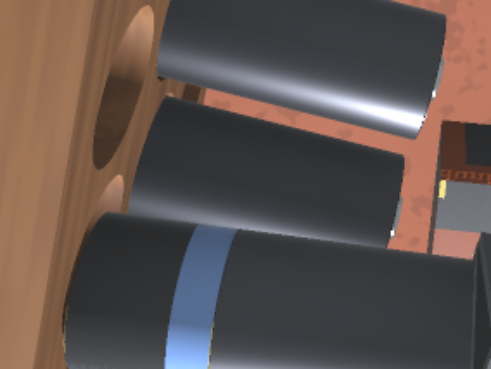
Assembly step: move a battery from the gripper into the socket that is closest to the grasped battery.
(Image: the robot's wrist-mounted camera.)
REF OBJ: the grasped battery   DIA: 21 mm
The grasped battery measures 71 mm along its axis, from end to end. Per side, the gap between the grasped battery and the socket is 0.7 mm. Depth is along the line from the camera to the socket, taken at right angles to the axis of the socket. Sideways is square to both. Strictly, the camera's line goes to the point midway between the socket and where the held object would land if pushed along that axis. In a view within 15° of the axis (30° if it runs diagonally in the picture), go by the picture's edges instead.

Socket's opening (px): (94, 253)
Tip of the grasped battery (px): (90, 288)
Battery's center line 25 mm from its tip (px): (268, 311)
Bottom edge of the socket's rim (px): (66, 336)
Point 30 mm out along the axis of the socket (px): (299, 302)
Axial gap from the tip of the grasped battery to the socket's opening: 1.3 mm
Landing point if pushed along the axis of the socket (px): (81, 286)
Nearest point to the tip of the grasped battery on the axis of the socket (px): (103, 255)

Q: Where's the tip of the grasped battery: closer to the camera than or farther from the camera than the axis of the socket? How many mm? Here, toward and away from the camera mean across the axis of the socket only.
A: 1.4 mm closer

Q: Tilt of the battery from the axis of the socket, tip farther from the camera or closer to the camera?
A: Farther

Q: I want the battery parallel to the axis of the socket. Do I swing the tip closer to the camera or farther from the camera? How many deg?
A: 4° closer
